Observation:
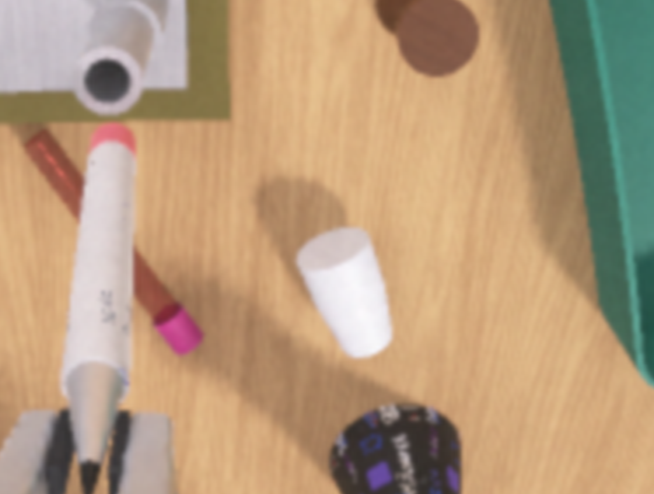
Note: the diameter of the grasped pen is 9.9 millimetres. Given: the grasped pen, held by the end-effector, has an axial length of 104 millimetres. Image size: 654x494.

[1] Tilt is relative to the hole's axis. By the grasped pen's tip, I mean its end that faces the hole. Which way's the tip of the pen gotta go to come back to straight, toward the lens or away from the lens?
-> Away

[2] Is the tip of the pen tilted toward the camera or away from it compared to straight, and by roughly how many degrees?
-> Toward the camera, 3°

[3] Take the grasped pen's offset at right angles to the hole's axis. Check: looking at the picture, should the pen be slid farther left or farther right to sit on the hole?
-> Farther left

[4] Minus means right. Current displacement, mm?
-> -5.4 mm

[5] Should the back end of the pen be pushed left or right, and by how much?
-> Left, 5°

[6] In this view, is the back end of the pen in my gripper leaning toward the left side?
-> No

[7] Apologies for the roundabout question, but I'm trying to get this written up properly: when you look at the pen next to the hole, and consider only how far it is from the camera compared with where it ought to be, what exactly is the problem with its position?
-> It's too far from the camera

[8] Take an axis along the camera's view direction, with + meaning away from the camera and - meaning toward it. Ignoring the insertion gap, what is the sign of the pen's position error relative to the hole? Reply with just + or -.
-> +

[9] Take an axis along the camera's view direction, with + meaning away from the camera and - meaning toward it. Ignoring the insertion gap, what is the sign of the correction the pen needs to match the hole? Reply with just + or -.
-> -
